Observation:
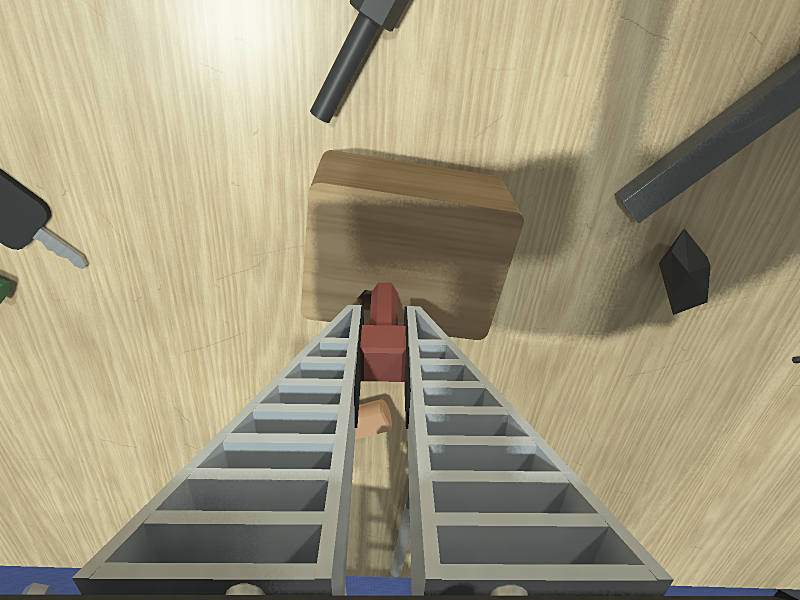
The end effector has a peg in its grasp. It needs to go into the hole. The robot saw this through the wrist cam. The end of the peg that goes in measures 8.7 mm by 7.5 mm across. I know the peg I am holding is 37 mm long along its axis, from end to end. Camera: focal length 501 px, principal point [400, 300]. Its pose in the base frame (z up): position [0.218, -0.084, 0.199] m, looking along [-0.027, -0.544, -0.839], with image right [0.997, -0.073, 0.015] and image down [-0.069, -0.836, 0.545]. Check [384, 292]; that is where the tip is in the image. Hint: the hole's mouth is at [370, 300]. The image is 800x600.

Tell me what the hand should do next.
Roll the peg 7° clockwise, as seen from its back end. Shift the peg 4.6 mm left and 3.7 mm away from the camera. Then guide it straight in.
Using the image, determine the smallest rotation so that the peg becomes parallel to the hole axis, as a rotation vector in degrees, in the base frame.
[-1, 0, 0]
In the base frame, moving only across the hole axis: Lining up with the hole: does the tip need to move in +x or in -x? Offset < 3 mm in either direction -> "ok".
-x
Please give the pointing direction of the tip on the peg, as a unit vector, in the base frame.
[0.00, 0.02, -1.00]
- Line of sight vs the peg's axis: 33°
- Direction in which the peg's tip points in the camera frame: [-0.01, -0.56, 0.83]
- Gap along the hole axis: 0.2 mm
